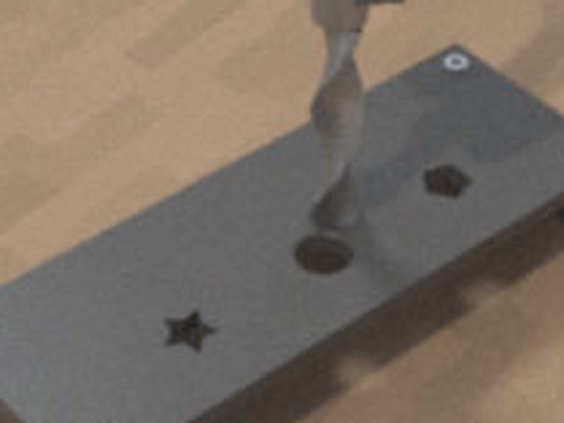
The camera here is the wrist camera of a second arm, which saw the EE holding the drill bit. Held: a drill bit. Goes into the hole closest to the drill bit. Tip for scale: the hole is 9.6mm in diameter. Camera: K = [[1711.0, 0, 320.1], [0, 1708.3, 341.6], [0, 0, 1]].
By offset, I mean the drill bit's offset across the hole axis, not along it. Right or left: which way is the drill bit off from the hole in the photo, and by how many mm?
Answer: Right, 1.6 mm

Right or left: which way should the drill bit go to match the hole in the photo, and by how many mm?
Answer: Left, 1.6 mm

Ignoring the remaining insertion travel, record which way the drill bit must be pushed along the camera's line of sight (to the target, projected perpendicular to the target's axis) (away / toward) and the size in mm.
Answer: Toward, 8.0 mm

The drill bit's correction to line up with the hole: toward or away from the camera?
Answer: Toward

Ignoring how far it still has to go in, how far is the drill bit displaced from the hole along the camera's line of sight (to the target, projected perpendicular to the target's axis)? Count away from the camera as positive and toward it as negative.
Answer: +8.0 mm

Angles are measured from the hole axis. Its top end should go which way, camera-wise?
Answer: Toward the camera.
